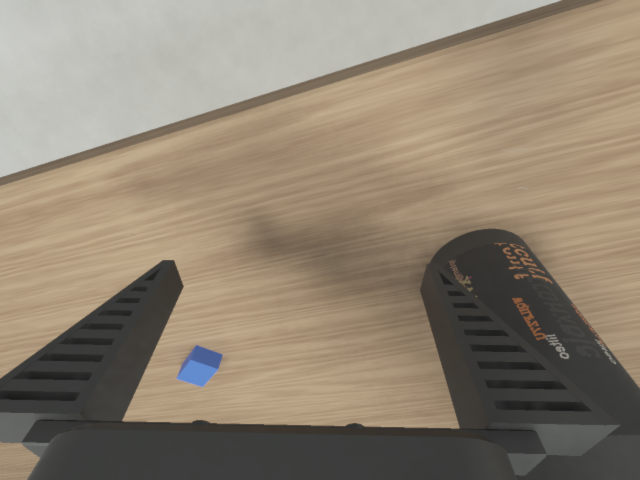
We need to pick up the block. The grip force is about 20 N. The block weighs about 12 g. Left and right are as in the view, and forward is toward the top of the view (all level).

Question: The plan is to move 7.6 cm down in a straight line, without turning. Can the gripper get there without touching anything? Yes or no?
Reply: No
